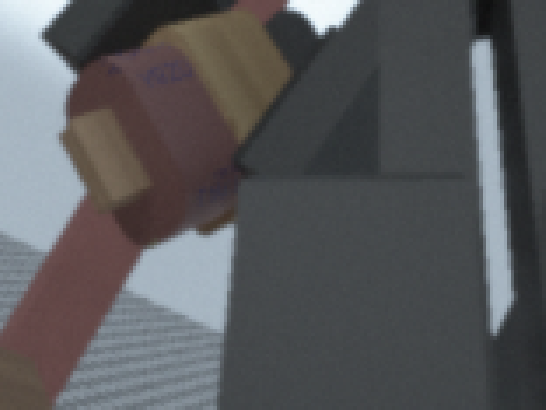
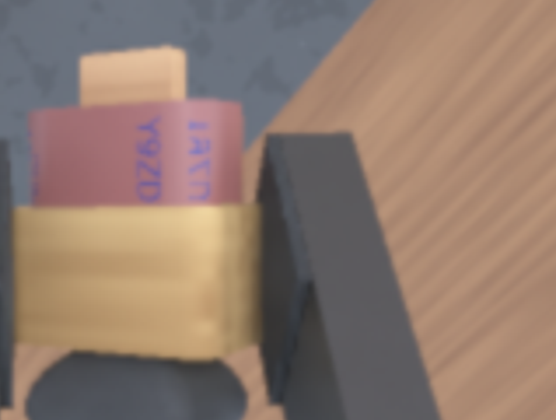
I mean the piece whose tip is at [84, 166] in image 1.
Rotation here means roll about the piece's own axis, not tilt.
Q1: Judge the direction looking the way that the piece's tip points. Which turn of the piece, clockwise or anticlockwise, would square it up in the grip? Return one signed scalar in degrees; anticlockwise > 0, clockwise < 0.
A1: -32
